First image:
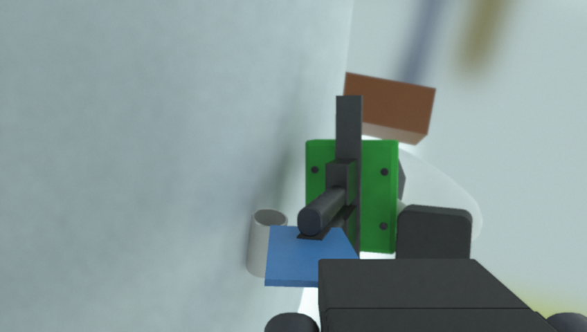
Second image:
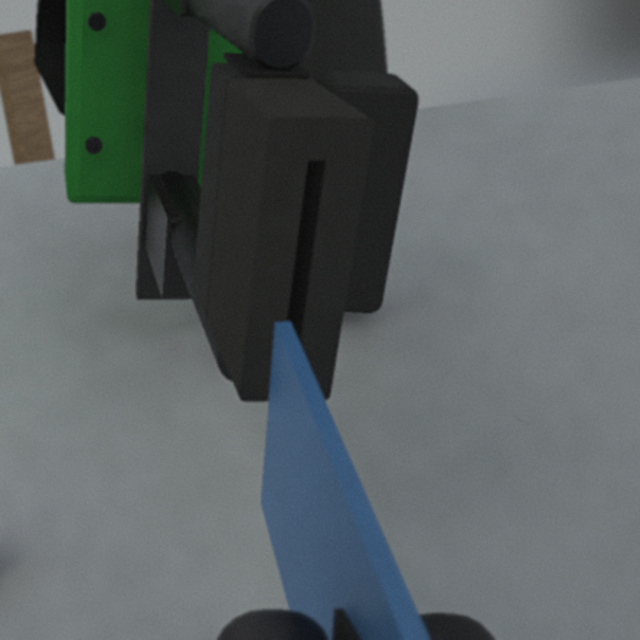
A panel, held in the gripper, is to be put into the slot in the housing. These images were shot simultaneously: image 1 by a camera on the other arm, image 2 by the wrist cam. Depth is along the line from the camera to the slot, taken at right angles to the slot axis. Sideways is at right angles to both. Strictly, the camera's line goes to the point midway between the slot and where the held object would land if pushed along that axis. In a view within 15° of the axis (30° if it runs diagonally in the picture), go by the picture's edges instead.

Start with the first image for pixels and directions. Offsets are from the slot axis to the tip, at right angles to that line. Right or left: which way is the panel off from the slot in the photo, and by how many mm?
Left, 20.8 mm
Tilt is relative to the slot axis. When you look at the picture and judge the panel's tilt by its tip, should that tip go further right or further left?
The tip should go further left.
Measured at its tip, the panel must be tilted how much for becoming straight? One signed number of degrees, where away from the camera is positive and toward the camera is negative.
+3°
